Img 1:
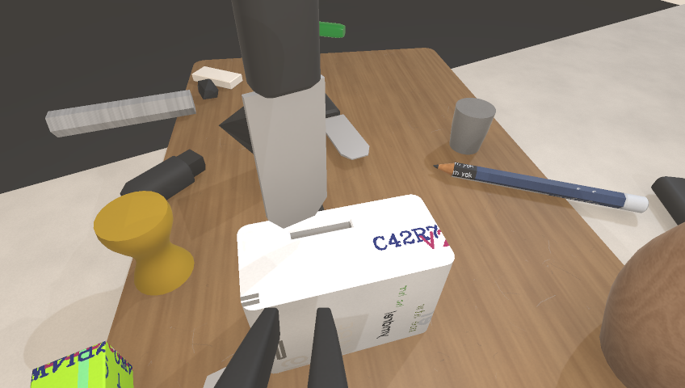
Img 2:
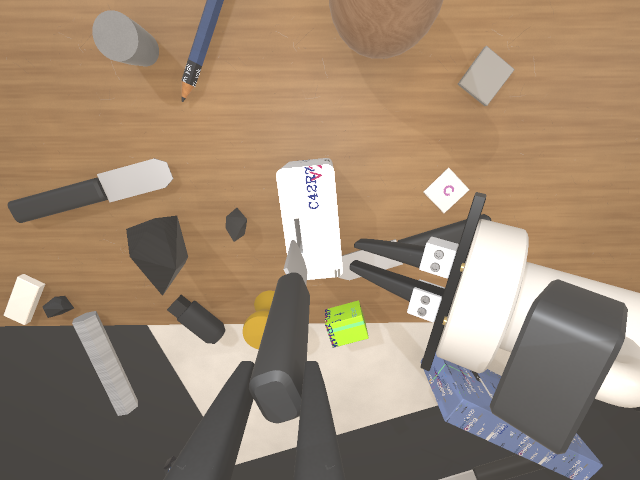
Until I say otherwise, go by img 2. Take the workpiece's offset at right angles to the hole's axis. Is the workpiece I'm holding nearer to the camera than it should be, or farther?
It's farther than it should be.
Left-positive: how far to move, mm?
3.2 mm
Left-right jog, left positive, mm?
3.2 mm
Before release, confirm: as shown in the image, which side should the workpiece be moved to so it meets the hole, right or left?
Left
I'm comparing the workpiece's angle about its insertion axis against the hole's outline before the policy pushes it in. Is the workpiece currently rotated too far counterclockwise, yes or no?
Yes.
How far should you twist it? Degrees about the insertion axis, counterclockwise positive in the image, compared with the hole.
-16
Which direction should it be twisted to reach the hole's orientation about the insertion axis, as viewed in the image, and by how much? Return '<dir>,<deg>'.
clockwise,16
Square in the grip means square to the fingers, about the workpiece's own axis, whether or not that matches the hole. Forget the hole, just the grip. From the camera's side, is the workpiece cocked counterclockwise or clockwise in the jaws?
counterclockwise
